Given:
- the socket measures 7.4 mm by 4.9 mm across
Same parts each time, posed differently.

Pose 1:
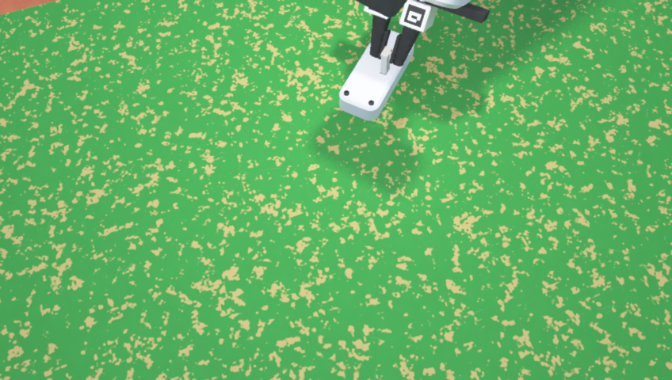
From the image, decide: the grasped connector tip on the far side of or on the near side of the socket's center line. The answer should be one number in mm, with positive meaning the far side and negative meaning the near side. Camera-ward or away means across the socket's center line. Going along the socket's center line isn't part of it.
0.0
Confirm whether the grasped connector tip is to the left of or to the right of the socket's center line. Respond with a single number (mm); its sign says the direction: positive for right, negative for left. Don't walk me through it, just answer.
0.0
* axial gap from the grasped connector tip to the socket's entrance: 0.2 mm

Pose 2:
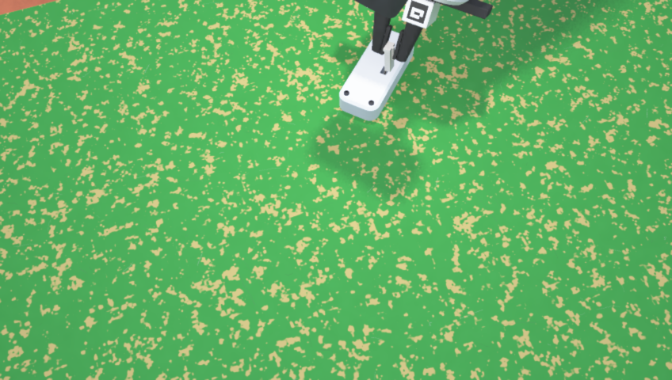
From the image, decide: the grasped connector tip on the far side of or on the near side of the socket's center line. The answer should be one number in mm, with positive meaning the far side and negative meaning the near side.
-1.1
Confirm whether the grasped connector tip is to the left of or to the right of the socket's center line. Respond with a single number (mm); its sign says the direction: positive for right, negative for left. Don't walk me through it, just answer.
3.0
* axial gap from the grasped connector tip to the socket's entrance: 4.0 mm

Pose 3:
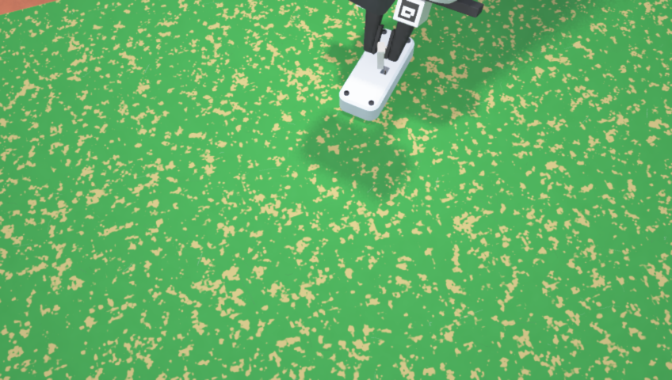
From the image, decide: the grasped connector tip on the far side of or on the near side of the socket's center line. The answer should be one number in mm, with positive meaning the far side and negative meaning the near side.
0.4
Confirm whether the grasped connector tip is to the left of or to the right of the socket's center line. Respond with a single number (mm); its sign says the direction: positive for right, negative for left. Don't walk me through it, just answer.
-3.5
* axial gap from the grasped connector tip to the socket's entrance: 4.7 mm

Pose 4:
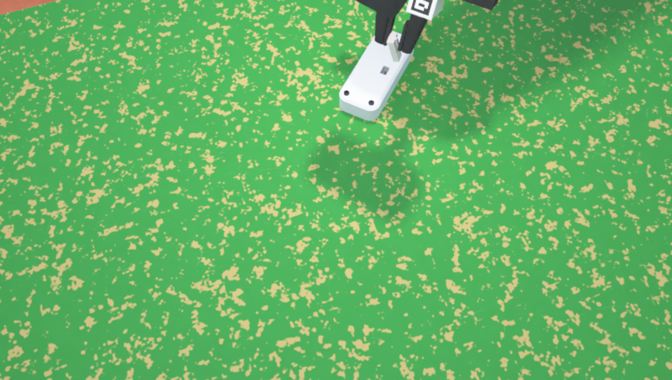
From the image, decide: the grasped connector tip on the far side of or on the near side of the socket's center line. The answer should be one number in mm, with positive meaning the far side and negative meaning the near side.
-2.5
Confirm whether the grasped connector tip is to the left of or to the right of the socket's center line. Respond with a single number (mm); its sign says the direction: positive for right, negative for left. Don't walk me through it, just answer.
7.9
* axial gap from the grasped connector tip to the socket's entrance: 17.2 mm

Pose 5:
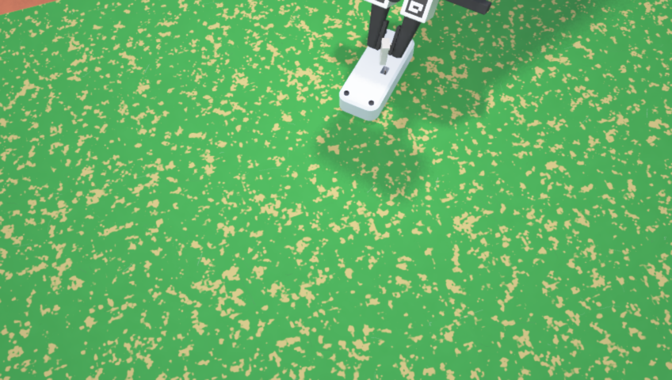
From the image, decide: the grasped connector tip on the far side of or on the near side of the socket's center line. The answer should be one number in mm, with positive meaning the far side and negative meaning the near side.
-0.8
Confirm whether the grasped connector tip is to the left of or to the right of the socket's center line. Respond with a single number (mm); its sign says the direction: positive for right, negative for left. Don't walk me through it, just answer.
-2.3
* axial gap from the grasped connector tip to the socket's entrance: 10.5 mm

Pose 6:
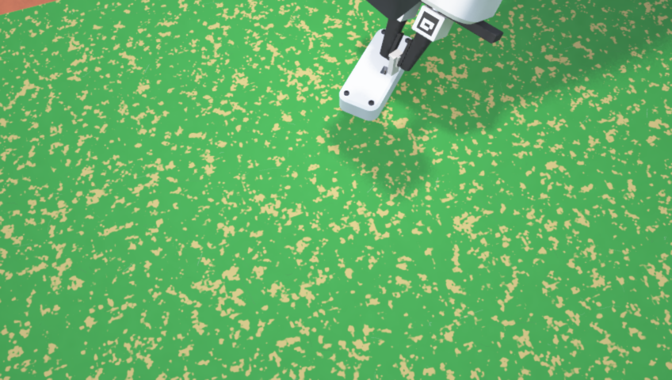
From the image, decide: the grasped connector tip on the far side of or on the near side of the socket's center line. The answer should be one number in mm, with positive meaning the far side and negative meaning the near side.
-1.3
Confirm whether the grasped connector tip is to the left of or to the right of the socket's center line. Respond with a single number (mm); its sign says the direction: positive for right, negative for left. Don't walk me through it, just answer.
5.6
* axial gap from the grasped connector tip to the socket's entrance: 0.3 mm

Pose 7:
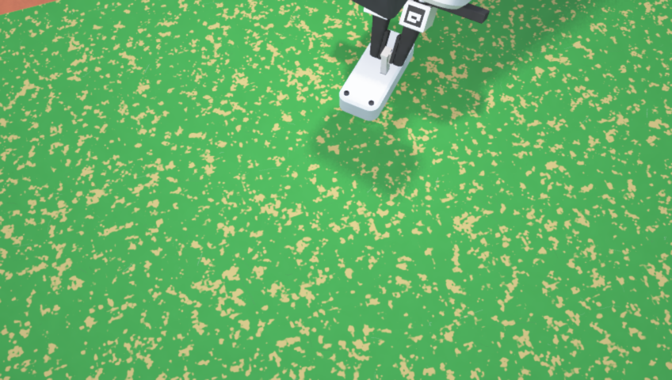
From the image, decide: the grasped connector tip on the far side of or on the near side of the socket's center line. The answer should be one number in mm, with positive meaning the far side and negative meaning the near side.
-0.1
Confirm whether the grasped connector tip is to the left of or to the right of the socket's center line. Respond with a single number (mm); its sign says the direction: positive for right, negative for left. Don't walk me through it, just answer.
0.0
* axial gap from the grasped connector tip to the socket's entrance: 0.2 mm

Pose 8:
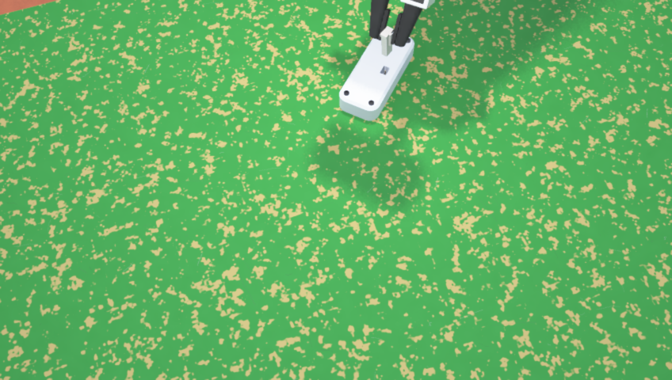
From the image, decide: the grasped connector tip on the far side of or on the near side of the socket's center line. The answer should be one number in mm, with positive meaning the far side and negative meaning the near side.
-2.7
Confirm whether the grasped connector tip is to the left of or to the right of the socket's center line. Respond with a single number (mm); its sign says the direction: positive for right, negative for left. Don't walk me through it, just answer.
0.3
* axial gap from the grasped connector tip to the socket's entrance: 22.3 mm
